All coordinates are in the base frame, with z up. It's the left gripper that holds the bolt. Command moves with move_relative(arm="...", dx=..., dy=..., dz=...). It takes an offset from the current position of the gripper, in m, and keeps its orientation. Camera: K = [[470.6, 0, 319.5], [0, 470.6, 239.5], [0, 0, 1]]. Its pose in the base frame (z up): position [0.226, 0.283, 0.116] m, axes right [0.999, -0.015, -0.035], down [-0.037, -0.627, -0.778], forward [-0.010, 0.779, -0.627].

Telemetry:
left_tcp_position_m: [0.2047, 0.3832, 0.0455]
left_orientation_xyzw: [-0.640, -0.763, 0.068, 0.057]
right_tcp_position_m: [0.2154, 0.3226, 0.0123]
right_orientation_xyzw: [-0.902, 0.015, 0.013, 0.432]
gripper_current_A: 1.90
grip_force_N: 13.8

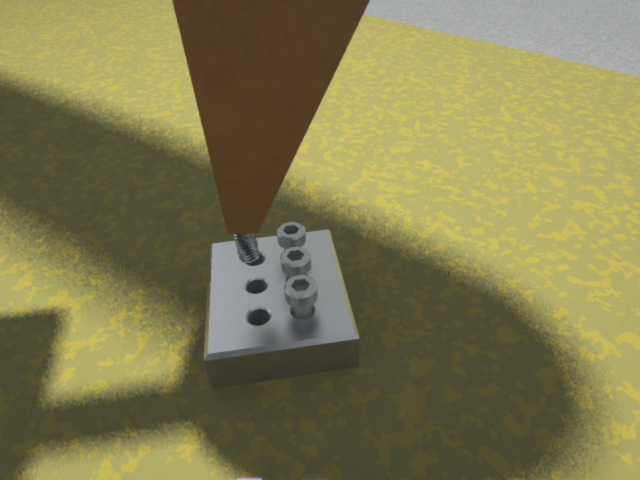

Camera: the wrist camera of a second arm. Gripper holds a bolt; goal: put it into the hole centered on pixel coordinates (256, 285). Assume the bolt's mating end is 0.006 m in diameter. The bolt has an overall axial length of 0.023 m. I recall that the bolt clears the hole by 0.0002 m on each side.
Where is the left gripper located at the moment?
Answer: [0.2047, 0.3832, 0.0455]
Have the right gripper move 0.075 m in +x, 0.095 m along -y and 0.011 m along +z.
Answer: move_relative(arm="right", dx=0.0750, dy=-0.0950, dz=0.0110)
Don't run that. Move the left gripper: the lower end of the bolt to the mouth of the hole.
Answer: move_relative(arm="left", dx=-0.0005, dy=0.0056, dz=-0.0165)
